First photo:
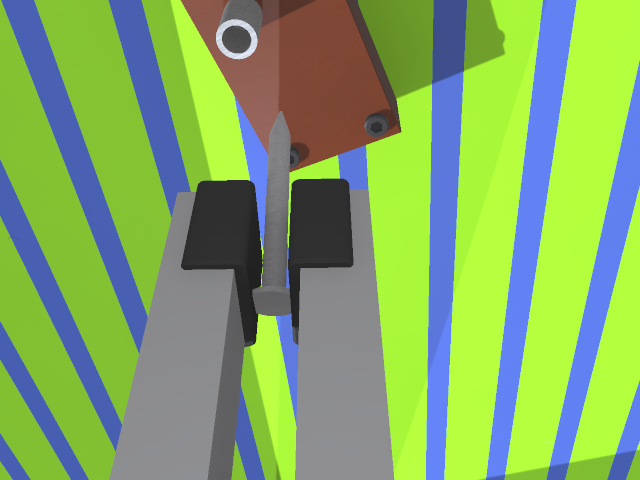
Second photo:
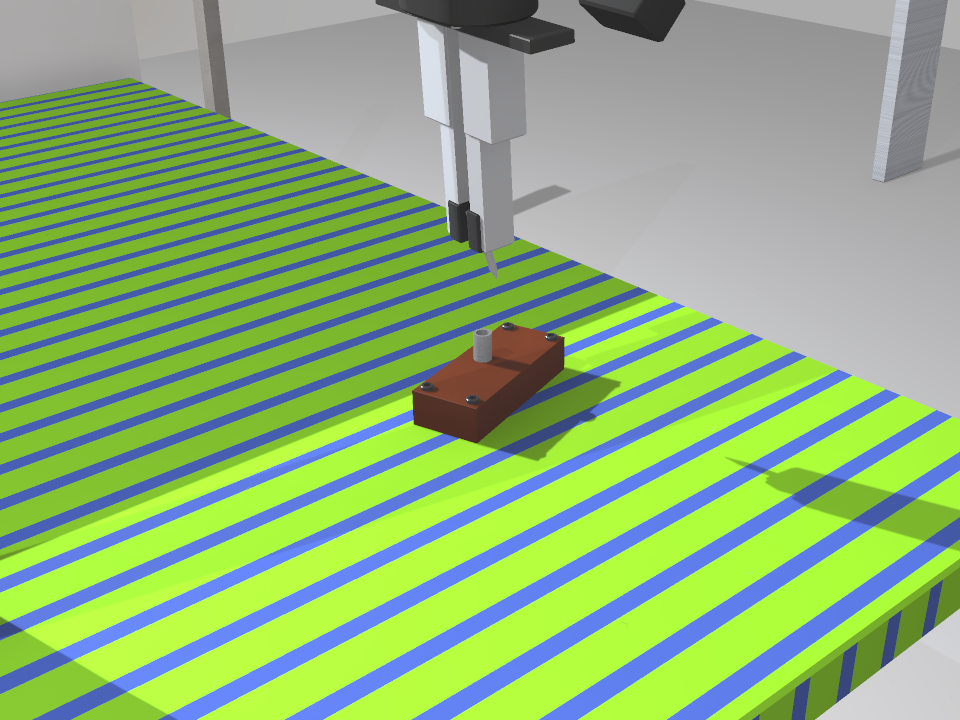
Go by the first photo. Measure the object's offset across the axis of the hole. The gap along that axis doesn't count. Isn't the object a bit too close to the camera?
Yes

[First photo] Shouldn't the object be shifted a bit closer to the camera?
No

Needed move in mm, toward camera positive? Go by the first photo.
-3.3 mm

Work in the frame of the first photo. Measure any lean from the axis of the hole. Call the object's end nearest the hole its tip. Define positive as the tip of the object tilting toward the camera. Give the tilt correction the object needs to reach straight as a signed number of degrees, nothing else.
-18

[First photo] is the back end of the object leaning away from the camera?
yes

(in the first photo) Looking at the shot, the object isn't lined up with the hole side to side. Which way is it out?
Right

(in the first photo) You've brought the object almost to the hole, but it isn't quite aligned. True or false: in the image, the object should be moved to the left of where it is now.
True

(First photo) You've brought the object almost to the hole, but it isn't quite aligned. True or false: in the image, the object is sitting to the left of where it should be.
False

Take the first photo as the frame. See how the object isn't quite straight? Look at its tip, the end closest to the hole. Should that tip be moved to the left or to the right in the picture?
Right

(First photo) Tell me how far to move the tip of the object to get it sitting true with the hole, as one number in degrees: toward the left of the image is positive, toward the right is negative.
-5°

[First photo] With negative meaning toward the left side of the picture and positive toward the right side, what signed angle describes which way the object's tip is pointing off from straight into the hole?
-5°
